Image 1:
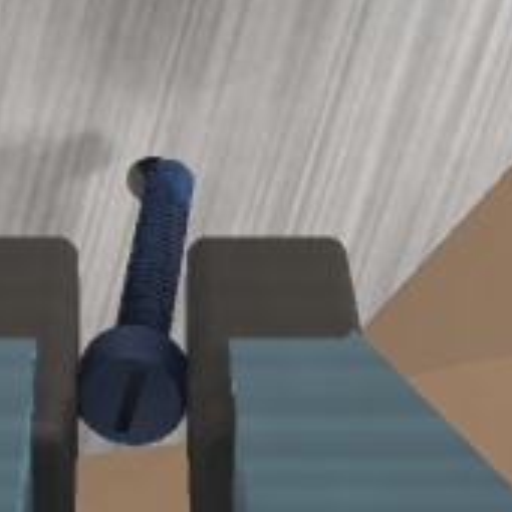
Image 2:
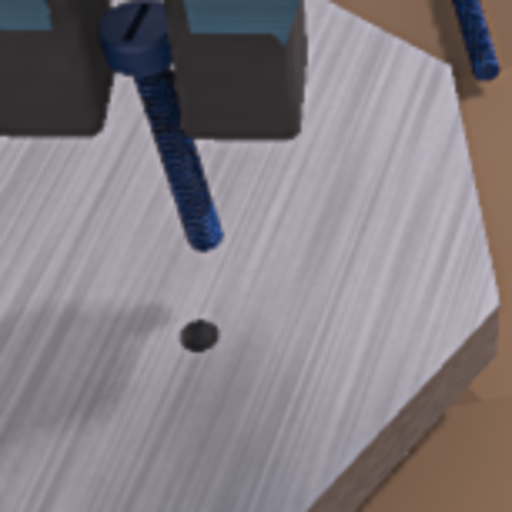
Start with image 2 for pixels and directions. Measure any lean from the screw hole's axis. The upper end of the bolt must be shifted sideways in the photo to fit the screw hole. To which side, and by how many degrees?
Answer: Right, 6°
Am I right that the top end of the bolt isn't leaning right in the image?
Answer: Yes
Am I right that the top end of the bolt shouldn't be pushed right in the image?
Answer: No
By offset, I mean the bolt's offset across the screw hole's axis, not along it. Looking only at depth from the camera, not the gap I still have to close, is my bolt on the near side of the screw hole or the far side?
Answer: It's on the far side.
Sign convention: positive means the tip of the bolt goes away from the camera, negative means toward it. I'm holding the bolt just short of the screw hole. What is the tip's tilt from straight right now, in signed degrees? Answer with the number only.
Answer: -2
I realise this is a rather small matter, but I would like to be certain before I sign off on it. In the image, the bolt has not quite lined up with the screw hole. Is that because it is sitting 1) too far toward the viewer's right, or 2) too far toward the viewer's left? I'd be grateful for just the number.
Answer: 1
